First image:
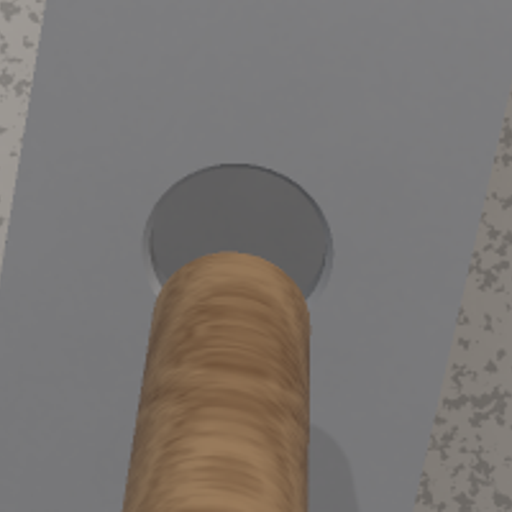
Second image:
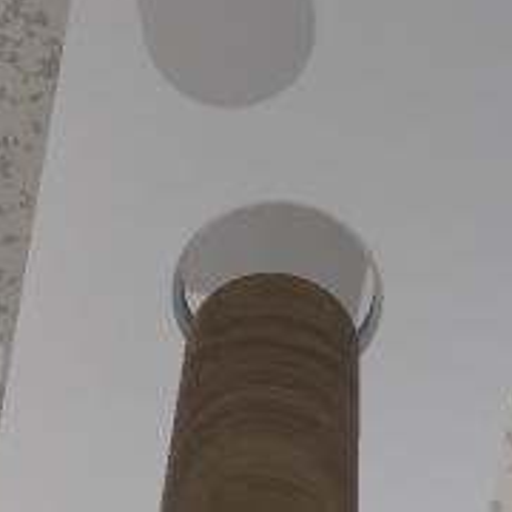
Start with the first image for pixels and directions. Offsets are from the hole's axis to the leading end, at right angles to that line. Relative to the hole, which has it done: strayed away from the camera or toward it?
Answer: away
